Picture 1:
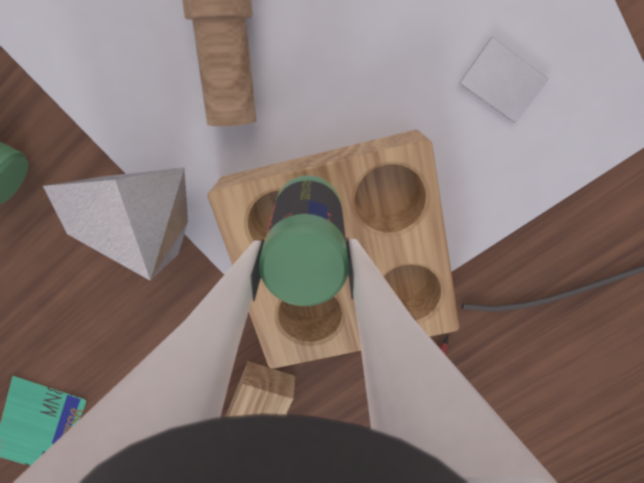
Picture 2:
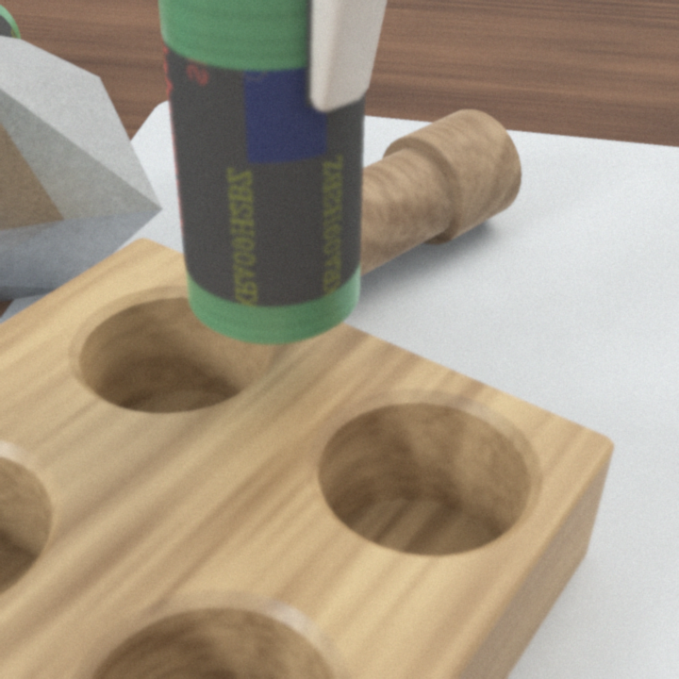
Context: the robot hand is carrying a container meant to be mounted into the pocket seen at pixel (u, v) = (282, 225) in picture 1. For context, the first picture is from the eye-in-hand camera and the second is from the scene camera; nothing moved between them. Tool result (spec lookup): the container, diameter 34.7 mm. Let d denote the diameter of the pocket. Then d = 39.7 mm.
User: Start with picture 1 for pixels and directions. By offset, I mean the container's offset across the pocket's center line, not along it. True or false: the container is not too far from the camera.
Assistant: True

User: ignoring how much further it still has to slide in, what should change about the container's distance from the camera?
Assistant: make it farther

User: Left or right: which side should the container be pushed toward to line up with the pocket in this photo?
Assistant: left

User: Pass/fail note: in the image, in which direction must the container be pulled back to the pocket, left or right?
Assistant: Left
